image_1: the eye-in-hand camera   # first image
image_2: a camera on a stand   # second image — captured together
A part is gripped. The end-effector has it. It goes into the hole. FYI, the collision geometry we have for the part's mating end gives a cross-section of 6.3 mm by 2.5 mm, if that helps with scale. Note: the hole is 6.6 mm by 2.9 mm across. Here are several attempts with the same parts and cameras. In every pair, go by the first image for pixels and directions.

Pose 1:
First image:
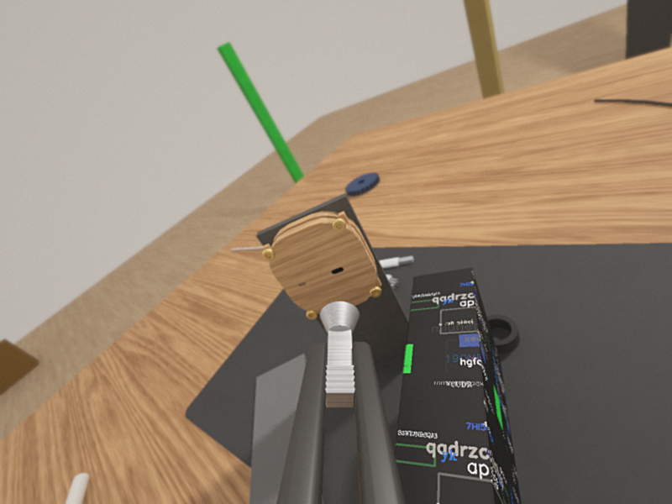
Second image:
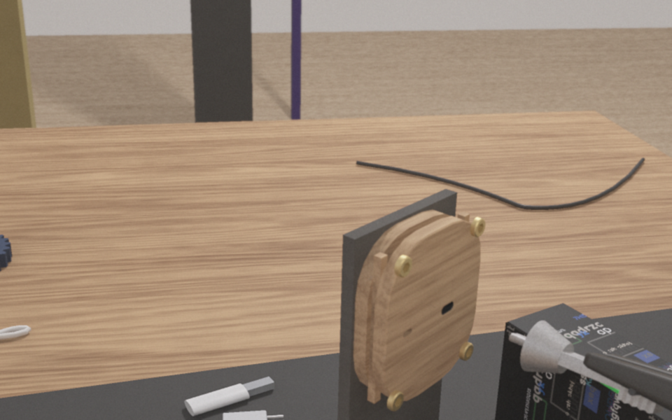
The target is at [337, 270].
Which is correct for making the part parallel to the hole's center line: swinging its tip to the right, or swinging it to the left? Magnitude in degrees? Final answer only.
0°

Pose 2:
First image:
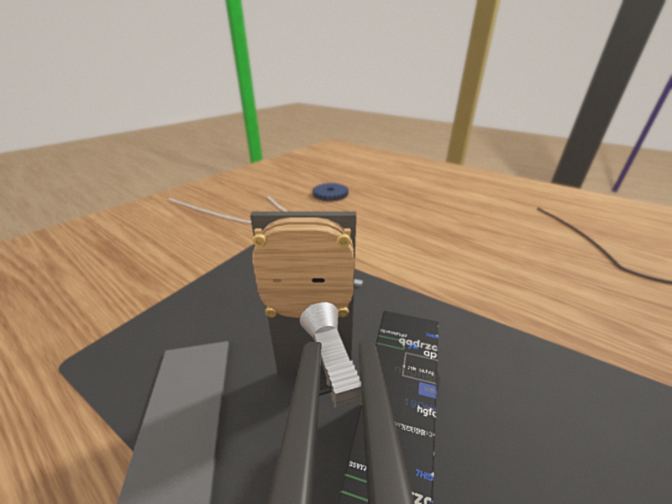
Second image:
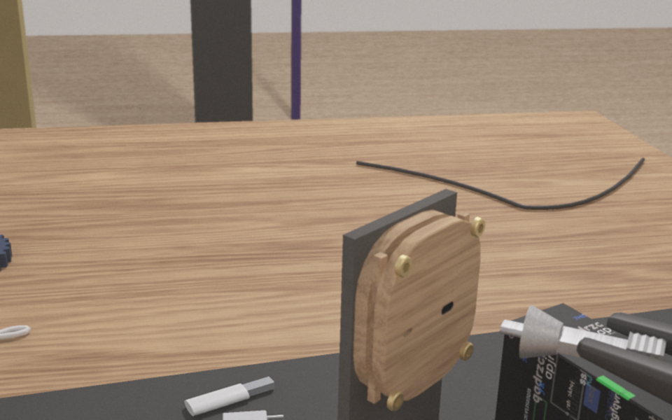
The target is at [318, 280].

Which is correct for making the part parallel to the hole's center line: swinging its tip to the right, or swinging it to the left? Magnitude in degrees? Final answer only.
17° right

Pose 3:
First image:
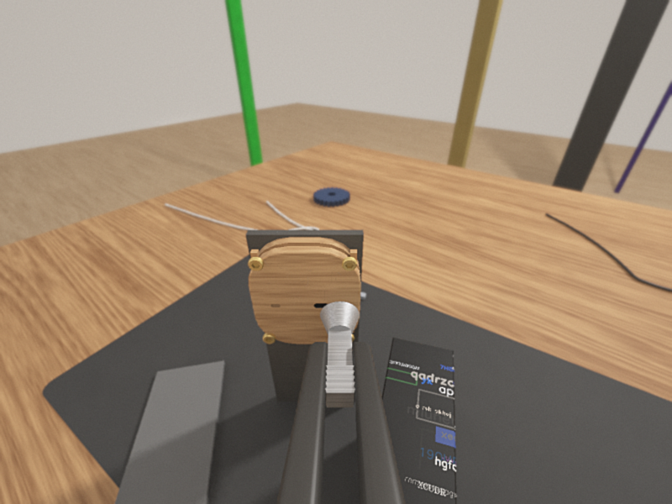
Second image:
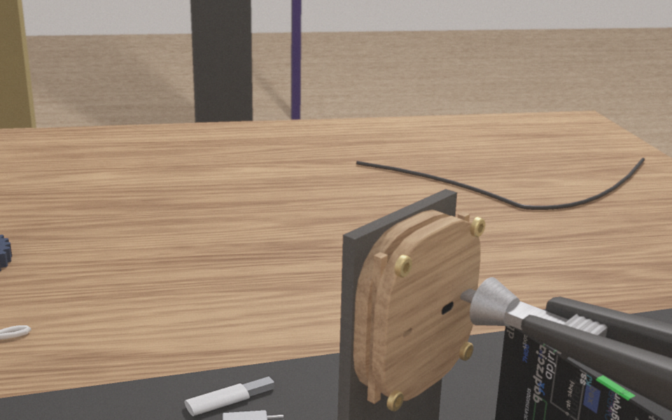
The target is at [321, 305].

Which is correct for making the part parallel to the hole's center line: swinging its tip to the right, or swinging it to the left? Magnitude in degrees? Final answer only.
0°
